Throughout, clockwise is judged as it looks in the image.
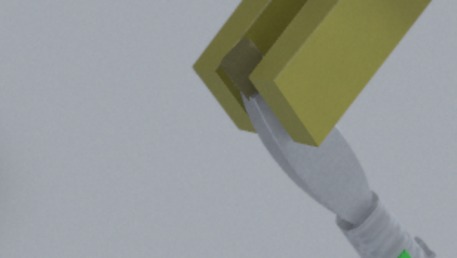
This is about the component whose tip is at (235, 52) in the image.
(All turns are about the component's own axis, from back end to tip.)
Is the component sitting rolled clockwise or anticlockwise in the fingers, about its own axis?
clockwise
